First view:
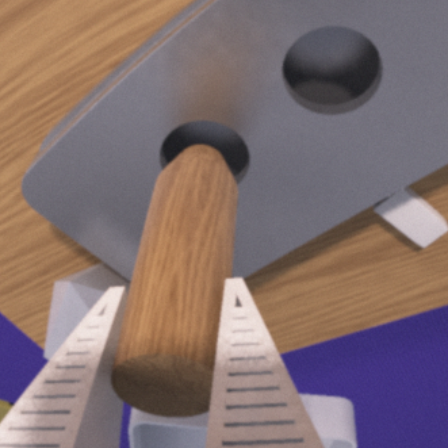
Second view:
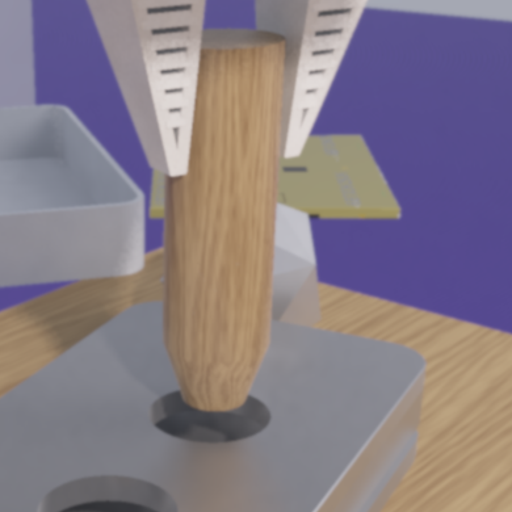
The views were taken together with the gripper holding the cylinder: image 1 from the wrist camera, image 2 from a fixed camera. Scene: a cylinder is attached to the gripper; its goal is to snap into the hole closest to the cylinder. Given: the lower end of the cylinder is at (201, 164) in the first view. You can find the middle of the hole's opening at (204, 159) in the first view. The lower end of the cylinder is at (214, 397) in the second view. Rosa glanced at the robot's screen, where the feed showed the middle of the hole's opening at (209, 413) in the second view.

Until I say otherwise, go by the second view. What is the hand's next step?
It's lined up and straight, so push it straight in.
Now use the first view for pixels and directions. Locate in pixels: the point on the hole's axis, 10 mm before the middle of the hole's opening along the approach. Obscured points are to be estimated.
(201, 175)
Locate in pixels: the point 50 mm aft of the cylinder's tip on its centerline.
(184, 265)
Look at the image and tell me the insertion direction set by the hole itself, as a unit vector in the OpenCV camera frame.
[-0.02, -0.77, 0.64]
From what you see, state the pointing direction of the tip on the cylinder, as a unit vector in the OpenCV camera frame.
[-0.02, -0.77, 0.64]
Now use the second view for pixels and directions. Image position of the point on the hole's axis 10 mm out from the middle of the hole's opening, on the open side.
(210, 379)
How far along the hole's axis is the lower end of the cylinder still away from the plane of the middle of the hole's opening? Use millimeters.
5.5 mm
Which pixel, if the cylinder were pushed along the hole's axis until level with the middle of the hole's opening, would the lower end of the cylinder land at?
(213, 415)
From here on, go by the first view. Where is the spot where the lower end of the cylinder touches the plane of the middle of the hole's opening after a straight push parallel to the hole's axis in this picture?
(202, 155)
